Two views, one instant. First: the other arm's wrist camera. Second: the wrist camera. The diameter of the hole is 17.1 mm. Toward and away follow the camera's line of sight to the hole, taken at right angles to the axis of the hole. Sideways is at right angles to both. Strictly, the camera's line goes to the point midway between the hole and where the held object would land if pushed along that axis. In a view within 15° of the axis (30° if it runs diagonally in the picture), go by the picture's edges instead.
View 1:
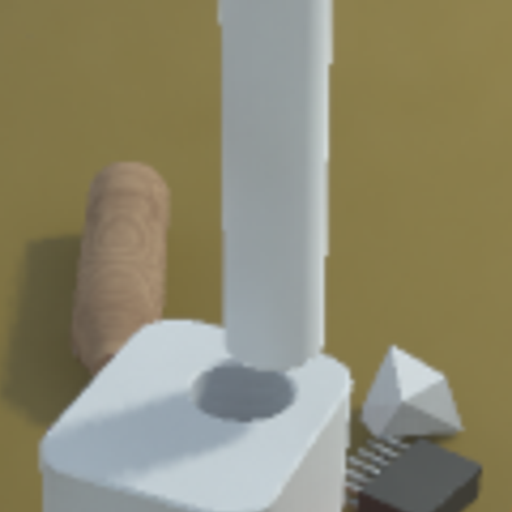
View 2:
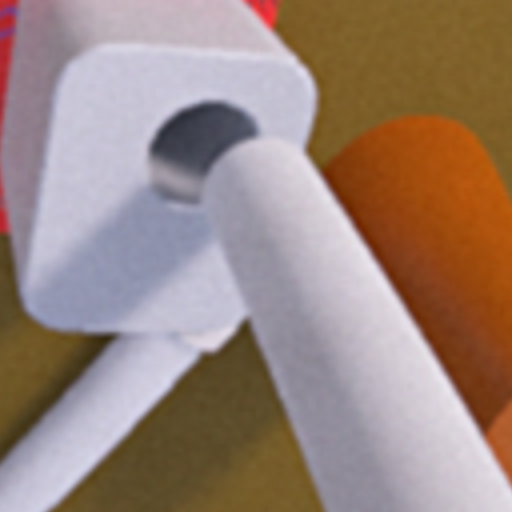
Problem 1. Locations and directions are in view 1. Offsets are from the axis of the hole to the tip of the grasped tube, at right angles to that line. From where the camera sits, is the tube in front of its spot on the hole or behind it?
in front
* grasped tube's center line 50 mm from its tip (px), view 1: (275, 60)

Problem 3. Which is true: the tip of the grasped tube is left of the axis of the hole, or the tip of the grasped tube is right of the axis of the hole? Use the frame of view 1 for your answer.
right

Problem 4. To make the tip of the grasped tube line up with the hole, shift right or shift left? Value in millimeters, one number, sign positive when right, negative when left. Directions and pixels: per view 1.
-4.9
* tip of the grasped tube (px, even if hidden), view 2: (256, 186)
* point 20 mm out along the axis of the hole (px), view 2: (244, 230)
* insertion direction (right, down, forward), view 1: [-0.01, 0.84, 0.55]
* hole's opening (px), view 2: (204, 157)

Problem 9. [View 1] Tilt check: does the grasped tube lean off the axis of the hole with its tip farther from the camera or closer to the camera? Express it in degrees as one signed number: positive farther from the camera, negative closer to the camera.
-1
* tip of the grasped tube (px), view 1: (273, 347)
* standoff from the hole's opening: 9.2 mm
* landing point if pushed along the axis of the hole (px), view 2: (237, 155)
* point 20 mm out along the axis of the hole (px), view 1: (245, 285)
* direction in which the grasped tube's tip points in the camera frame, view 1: [0.02, 0.85, 0.53]
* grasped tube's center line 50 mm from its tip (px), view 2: (381, 429)

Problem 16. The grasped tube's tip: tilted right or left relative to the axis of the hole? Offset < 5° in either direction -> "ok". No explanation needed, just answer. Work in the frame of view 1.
ok

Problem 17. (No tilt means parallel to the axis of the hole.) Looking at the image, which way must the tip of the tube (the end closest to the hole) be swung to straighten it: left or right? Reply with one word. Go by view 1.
left
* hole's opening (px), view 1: (241, 389)
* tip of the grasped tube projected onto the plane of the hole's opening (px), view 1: (271, 394)
